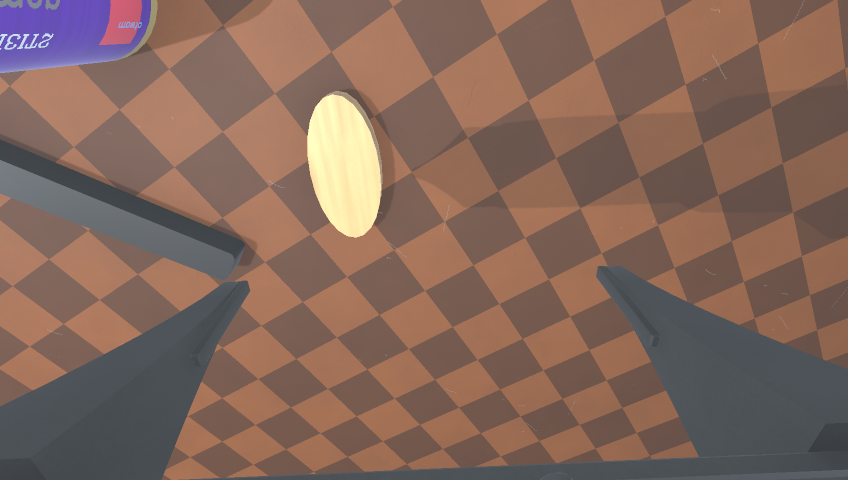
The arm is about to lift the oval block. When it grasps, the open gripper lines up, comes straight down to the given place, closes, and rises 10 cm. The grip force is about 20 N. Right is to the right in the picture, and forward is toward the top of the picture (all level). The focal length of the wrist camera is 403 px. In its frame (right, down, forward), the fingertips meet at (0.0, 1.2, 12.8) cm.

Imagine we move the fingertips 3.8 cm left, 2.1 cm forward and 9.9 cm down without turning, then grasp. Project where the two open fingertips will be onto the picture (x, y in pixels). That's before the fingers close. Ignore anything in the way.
(234, 141) and (451, 132)

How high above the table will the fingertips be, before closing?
0.3 cm

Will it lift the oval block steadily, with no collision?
Yes.

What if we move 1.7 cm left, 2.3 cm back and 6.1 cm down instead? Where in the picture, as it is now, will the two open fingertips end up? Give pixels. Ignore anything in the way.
(270, 254) and (500, 245)

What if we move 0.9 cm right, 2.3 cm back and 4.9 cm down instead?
(318, 266) and (561, 256)

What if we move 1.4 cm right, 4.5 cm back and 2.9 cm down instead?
(327, 333) and (580, 323)

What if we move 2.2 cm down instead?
(271, 250) and (571, 238)

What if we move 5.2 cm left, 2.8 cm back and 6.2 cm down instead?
(197, 262) and (425, 253)

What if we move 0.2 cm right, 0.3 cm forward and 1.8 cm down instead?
(273, 249) and (583, 236)

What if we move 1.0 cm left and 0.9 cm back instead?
(223, 309) and (559, 295)
